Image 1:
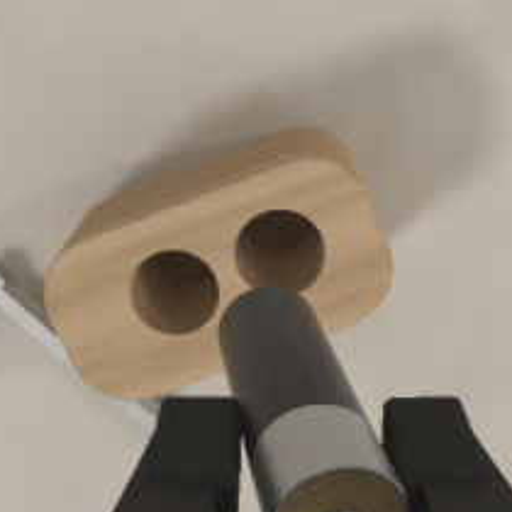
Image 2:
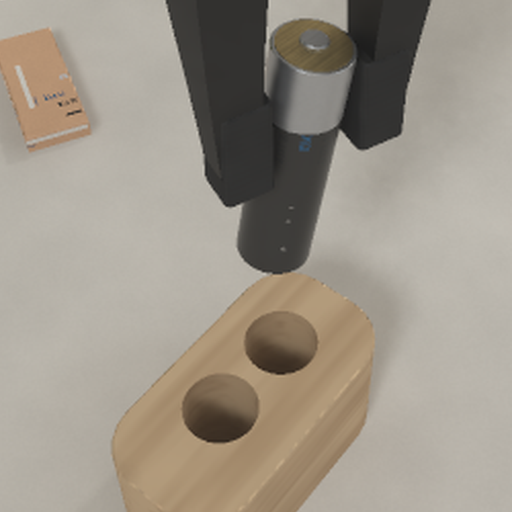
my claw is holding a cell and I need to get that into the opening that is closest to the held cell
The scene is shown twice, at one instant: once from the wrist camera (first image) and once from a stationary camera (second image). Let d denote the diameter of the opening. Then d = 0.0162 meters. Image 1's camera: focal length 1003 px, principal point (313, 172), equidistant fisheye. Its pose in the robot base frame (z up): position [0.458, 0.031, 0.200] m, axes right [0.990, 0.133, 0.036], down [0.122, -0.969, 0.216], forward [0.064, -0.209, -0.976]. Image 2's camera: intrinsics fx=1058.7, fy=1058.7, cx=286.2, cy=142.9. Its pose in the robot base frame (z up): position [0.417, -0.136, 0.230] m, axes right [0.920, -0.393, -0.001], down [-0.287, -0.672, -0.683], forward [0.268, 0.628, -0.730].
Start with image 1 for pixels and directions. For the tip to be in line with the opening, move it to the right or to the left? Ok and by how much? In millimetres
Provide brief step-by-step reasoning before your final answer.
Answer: Tip at (267, 331), opening at (279, 253)
Gap along the axis ≈ 35.9 mm
Pushed straight in, it lands at (269, 256)
Its miss has a component of 10.5 px to the left
Scale that way ≈ 5.7 px/mm
Offset = 10.5 / 5.7 = 1.8 mm
So: 1.8 mm right
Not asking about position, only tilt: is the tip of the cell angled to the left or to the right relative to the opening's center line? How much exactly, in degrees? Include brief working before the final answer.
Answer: Tip at (267, 331)
30 mm back along its center line: (305, 432)
If it were straight, that would be at (266, 427)
The difference has a component of 38.7 px to the right
At about 8.78 px/mm, that's 38.7 / 8.78 = 4.4 mm
Its rear end leans asin(4.4 / 30) = 8° that way, so its tip points to the left
So: 8° left
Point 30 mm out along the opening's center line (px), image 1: (280, 313)
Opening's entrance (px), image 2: (281, 342)
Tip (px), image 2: (273, 246)
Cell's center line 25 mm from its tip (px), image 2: (291, 154)
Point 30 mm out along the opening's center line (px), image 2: (280, 259)
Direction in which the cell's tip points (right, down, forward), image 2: [-0.14, 0.71, 0.69]
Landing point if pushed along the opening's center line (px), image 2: (274, 347)
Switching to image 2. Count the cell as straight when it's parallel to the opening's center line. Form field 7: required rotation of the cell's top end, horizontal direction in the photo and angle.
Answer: Left, 8°
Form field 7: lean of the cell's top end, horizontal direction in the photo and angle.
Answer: Right, 8°
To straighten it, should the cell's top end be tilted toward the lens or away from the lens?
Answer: Toward the lens, 3 degrees.
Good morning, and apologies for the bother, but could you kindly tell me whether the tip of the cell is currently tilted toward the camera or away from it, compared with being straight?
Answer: Toward
